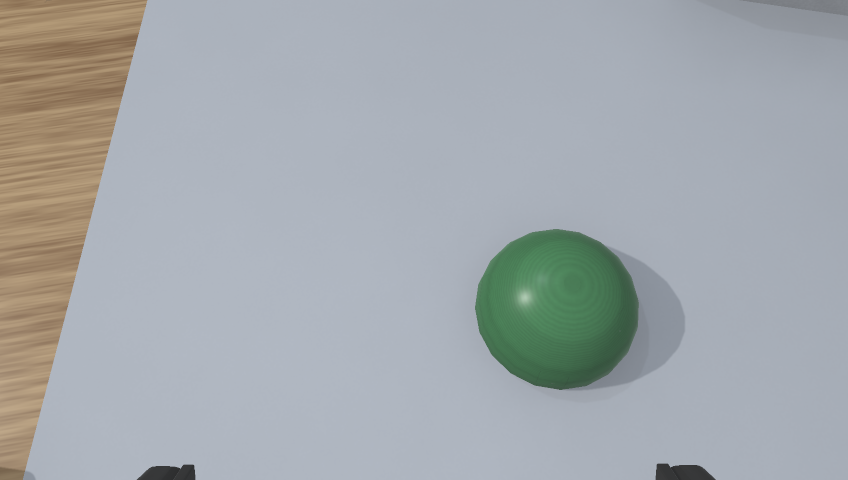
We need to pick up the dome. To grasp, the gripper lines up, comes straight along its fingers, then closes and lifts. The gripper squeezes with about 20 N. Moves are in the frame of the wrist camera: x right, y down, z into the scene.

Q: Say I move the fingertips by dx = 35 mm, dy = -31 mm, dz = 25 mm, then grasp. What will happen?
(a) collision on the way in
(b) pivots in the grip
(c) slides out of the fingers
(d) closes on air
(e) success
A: c

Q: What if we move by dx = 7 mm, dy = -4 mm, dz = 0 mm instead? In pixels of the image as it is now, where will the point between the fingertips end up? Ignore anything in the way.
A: (459, 457)
